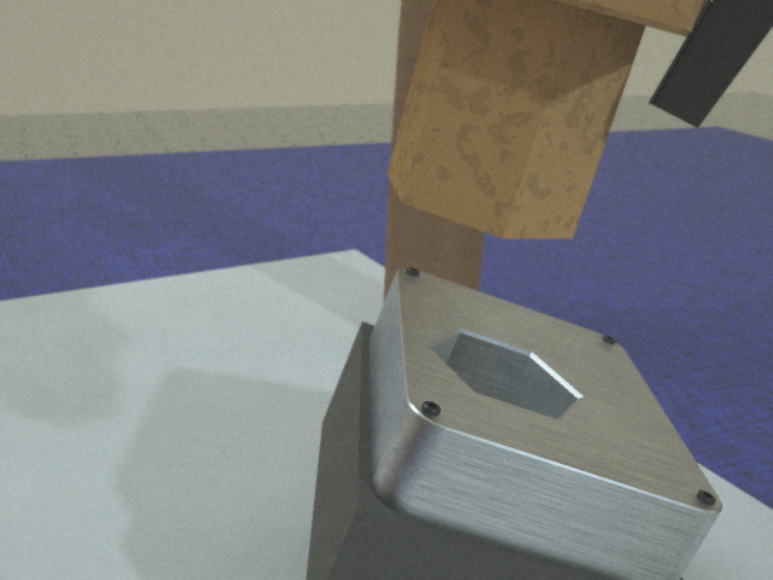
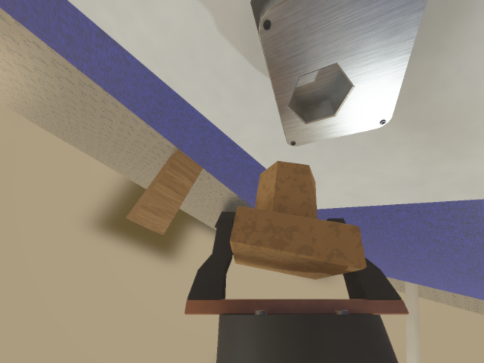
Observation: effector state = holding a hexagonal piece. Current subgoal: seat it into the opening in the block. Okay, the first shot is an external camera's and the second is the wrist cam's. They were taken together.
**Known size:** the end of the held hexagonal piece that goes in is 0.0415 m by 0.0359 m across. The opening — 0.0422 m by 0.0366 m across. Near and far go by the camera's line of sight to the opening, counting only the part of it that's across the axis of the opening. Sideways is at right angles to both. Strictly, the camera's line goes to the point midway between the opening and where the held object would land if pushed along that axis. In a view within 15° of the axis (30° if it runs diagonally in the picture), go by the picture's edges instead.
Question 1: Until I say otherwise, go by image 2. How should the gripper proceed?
Tilt the hexagonal piece's rear end 6° right, pivoting on its leading end. Roll it 23° counterclockwise, as seen from its rear end. Move the hexagonal piece 30.2 mm right and 28.5 mm toward the camera. Then push it straight in.
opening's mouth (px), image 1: (505,370)
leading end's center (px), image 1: (476,205)
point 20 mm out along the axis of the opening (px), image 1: (536,303)
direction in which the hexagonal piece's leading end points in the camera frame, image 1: [-0.25, 0.91, 0.34]
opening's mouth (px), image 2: (318,98)
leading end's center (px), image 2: (287,178)
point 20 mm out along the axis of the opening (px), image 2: (323,114)
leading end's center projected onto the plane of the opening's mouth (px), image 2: (284,138)
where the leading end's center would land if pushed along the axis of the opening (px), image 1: (400,385)
